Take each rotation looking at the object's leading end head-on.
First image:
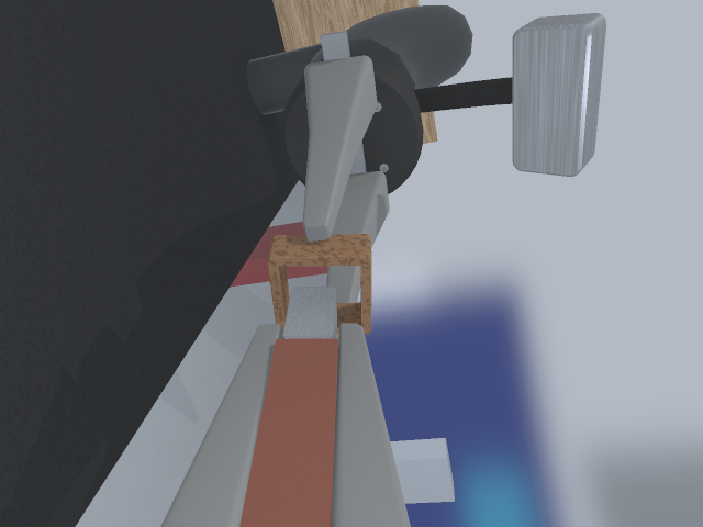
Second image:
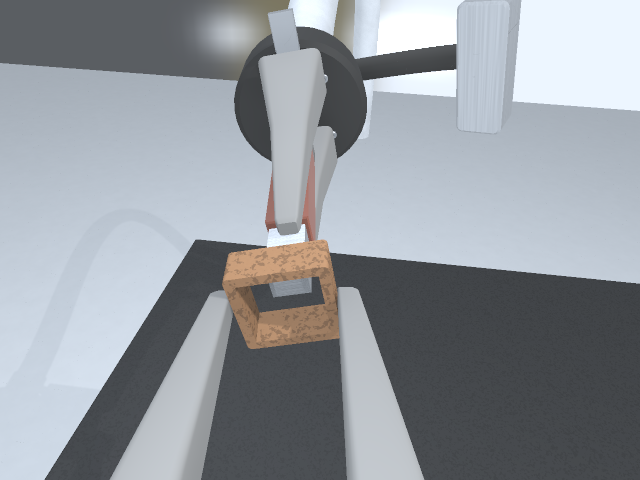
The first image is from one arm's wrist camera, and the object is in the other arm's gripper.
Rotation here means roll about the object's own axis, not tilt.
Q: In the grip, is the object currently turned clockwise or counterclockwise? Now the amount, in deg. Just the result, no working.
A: 8 degrees clockwise
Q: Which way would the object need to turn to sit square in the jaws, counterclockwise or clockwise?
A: counterclockwise
